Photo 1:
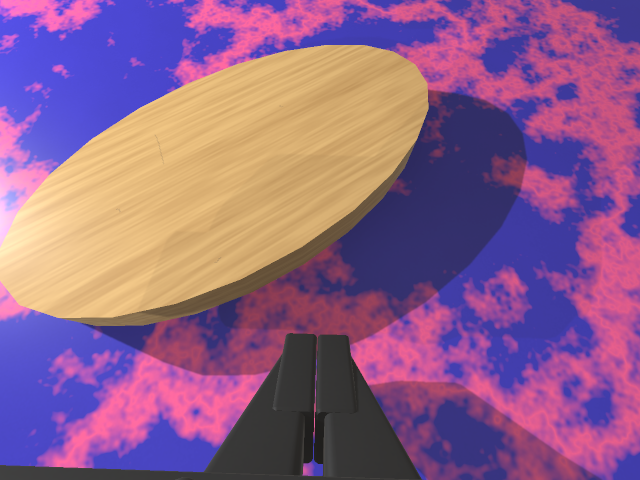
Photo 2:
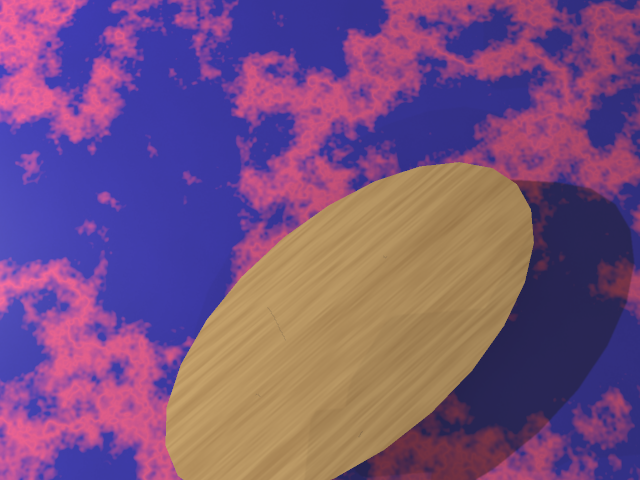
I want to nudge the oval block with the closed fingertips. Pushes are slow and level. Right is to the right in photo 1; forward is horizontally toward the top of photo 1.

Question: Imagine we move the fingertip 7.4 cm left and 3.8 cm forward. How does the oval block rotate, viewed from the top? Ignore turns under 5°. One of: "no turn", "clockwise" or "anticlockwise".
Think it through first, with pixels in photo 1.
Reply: The push goes from [316, 355] to [90, 232].
In photo 1, it goes mostly left.
The center of mass is at [244, 170].
The push's line passes below the center of mass.
Pushing left, below the center of mass, turns it clockwise.
Answer: clockwise
